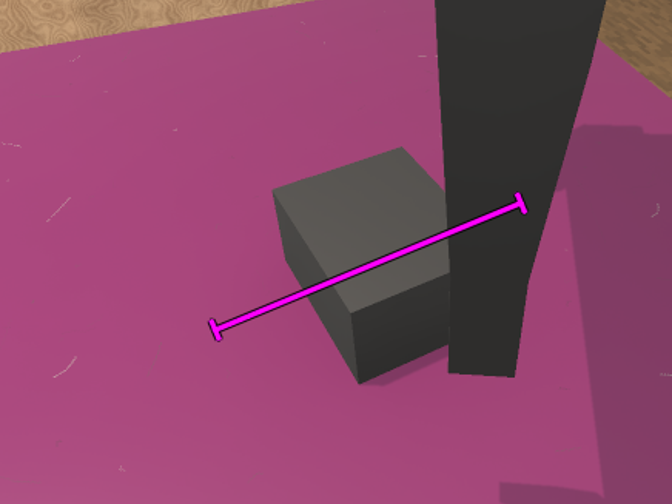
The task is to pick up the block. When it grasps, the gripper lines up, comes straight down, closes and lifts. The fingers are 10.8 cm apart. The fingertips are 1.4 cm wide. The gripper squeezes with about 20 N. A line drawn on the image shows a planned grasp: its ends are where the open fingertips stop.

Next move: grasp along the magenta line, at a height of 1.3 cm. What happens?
It's held firmly, and lifts cleanly.
